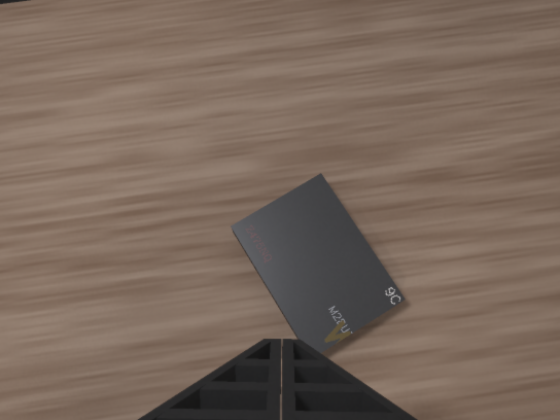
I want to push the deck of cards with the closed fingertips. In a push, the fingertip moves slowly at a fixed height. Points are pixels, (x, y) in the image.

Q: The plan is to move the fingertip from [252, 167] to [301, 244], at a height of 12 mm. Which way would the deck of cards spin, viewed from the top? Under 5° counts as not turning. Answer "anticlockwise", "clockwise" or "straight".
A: straight
